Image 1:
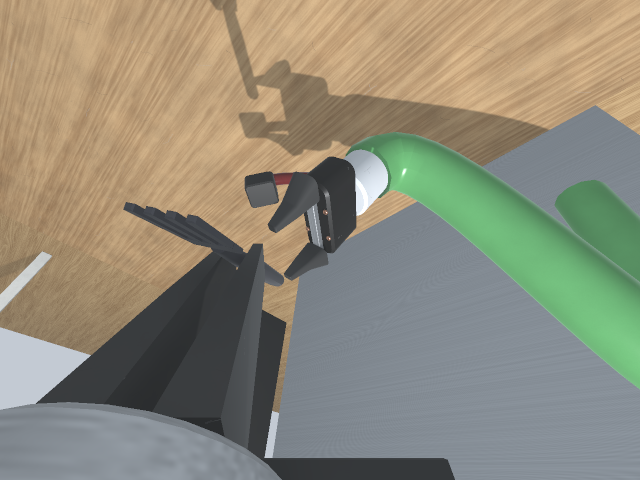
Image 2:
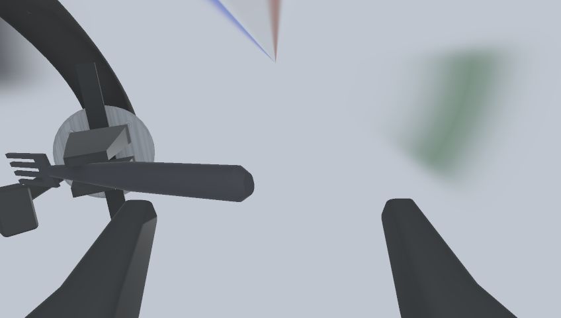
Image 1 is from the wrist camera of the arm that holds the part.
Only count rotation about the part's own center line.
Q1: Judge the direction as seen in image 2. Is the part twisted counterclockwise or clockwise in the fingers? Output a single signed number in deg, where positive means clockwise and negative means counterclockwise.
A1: -11
